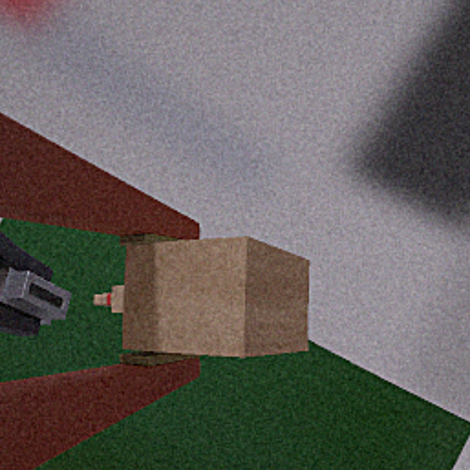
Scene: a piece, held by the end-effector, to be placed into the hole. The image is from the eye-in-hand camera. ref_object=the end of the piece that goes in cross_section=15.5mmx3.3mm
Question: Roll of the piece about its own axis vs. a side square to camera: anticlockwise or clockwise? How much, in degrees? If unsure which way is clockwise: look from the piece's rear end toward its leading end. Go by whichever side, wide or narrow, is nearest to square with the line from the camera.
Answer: 3 deg clockwise
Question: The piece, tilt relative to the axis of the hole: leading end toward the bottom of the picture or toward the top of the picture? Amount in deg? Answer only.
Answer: 2 deg up
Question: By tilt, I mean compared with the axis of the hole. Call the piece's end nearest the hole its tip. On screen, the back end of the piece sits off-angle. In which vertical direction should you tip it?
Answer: Up
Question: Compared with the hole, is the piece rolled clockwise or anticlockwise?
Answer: Anticlockwise
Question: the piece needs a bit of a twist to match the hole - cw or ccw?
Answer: cw
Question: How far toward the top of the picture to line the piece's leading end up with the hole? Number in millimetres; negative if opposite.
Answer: 3
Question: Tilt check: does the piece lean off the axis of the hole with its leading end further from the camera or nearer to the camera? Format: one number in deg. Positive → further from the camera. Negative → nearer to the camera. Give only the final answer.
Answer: 1
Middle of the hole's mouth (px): [47, 295]
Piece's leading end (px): [110, 301]
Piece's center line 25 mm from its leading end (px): [172, 301]
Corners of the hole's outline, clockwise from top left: [32, 282], [64, 298], [62, 308], [30, 292]
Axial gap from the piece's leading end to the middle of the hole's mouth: 31 mm
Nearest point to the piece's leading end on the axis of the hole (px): [107, 291]
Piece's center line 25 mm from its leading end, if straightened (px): [173, 298]
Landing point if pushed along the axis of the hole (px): [50, 304]
